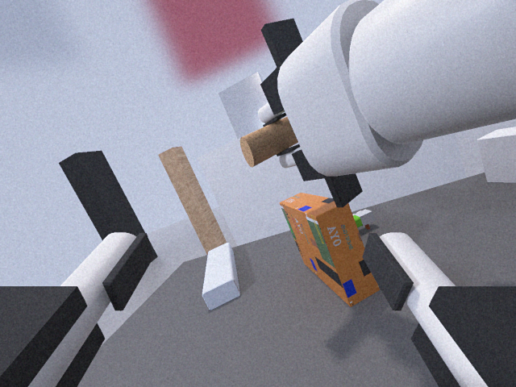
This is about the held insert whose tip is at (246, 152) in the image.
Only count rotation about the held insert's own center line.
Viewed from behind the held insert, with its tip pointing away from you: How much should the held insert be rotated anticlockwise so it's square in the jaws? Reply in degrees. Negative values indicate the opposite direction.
-17

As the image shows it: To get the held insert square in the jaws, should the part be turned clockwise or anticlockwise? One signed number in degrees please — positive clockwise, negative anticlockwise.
-17
